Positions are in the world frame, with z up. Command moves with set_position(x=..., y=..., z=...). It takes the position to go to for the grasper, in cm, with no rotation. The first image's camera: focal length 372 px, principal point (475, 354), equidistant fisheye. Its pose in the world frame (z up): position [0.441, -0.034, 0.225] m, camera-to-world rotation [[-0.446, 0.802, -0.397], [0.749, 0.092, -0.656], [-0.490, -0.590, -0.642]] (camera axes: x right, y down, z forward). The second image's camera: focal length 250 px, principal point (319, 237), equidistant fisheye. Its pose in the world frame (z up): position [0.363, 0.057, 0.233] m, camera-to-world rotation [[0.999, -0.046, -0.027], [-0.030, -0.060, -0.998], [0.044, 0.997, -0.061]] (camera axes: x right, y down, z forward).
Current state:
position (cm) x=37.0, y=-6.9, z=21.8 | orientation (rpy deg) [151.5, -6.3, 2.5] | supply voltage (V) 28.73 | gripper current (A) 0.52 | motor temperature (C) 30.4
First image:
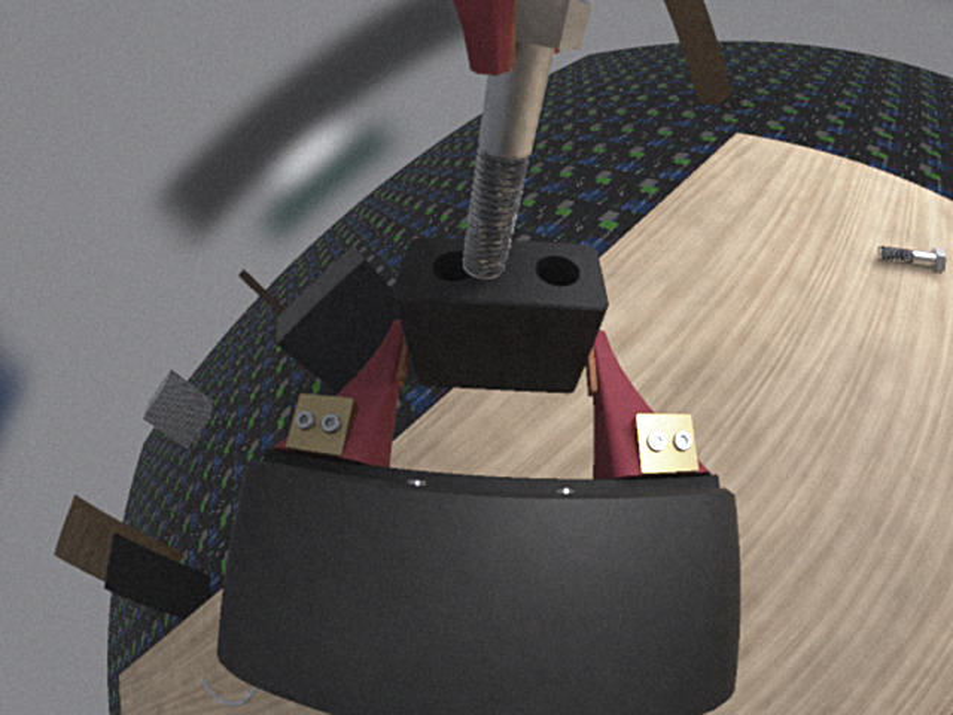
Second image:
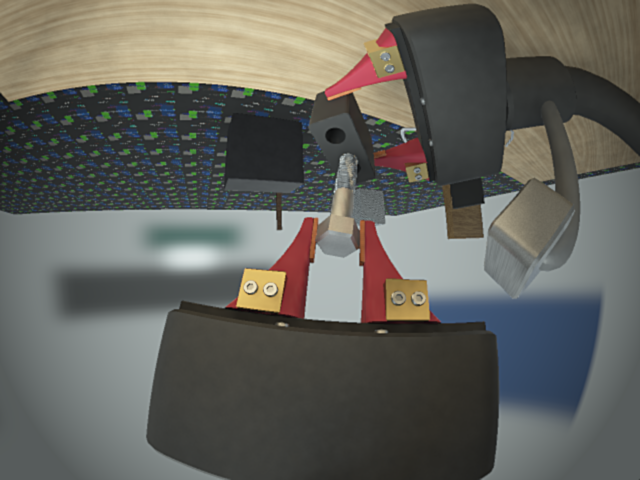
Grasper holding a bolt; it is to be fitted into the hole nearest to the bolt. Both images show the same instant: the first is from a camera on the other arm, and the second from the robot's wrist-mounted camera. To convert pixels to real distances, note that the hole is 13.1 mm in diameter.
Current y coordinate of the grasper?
-6.9
